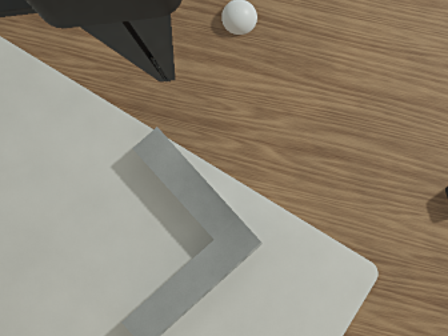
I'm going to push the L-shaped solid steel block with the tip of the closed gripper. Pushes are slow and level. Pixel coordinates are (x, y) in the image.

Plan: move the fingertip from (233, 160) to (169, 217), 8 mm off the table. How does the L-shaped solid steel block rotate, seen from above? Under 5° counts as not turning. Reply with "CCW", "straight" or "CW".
CCW
